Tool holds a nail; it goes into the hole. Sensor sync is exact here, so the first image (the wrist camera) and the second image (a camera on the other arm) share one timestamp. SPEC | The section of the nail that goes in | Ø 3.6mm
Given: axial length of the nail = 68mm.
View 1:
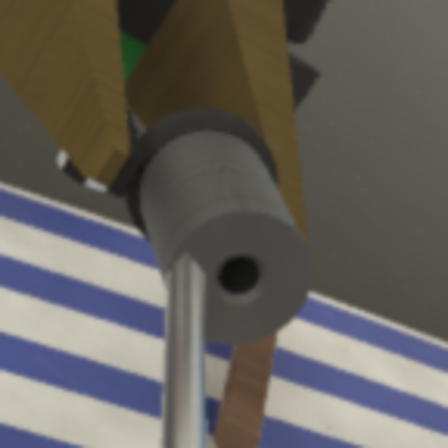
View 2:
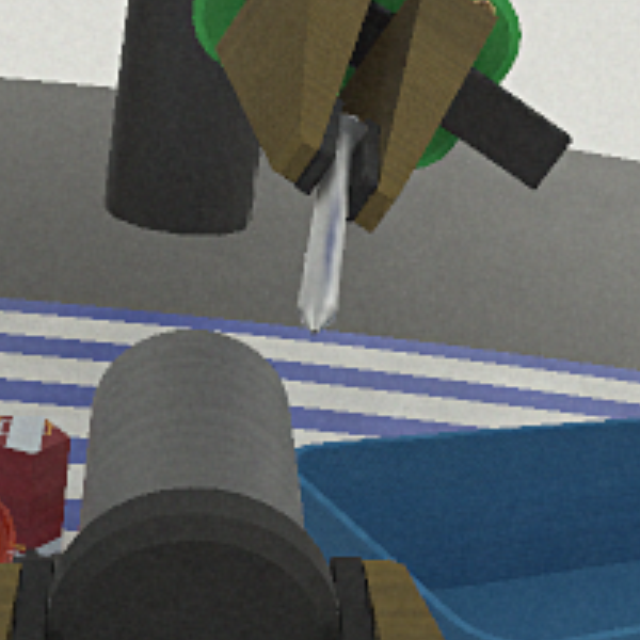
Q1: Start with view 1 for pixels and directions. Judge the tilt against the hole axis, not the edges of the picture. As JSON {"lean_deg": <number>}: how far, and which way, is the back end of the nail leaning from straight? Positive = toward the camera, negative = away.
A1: {"lean_deg": 3}

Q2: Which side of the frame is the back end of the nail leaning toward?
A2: Left

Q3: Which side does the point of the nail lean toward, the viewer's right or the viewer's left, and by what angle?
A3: The viewer's right, 8°

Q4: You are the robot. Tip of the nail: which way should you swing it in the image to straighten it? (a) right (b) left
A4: b

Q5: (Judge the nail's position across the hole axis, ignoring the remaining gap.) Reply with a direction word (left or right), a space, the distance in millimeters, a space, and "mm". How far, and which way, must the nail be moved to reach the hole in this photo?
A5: right 4.3 mm

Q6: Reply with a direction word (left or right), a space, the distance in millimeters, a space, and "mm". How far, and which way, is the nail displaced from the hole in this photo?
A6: left 4.3 mm

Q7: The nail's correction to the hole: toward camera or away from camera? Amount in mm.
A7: Away from camera, 10.1 mm.
